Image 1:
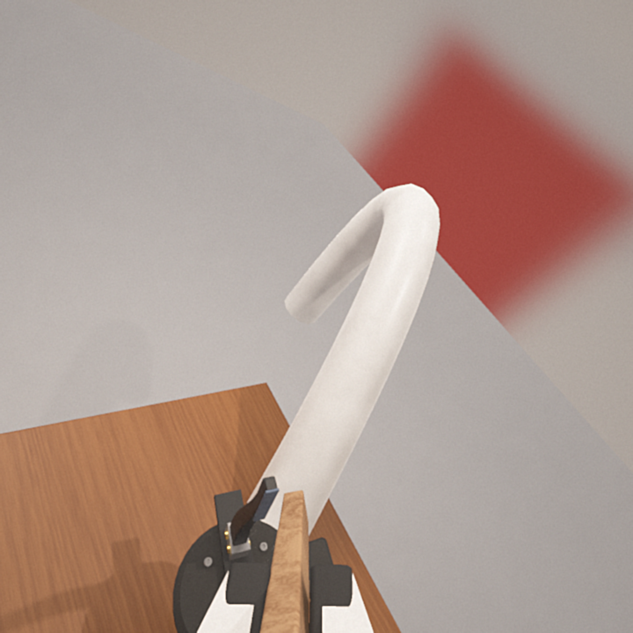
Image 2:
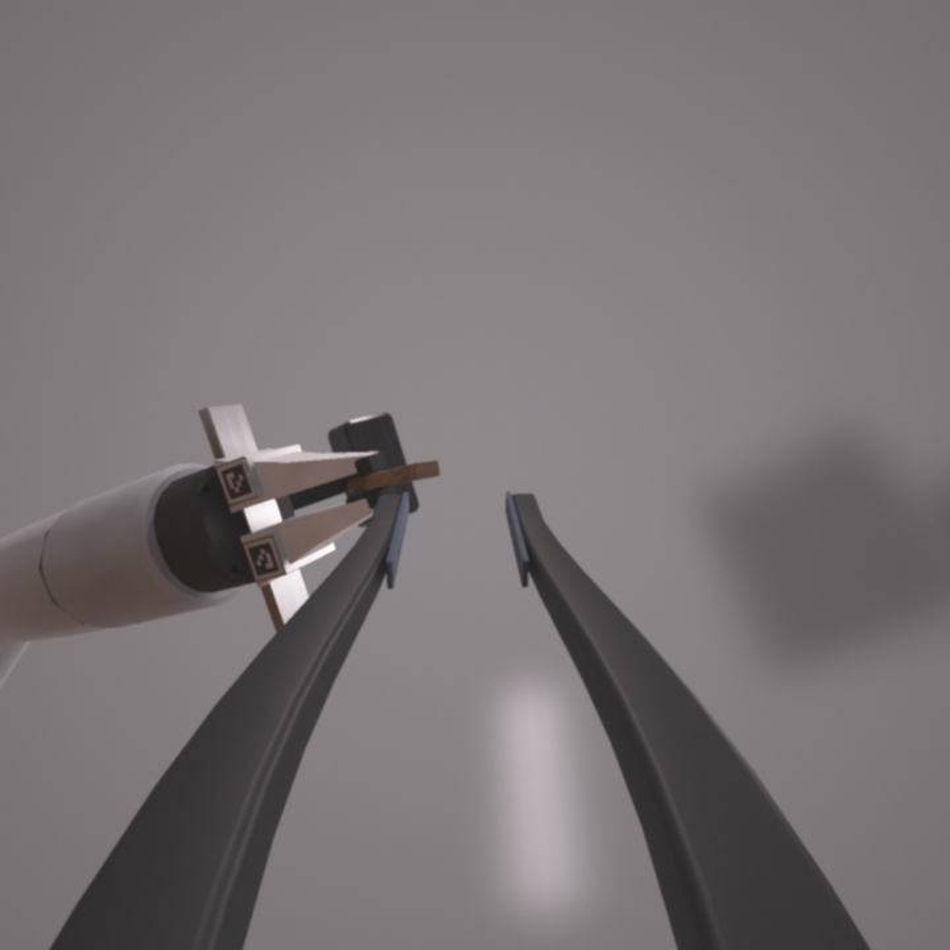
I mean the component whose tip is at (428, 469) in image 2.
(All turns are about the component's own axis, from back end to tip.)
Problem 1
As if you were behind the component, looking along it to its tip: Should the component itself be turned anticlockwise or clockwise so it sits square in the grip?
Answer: clockwise
